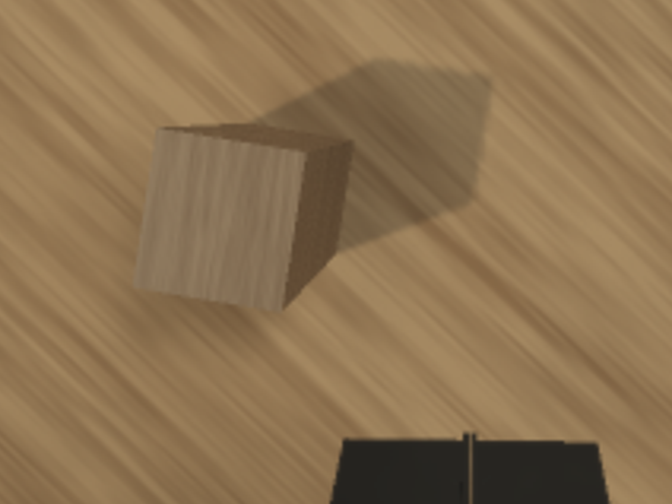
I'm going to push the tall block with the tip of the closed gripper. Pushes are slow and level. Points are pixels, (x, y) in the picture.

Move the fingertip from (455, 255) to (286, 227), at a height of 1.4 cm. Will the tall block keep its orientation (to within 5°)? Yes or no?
No
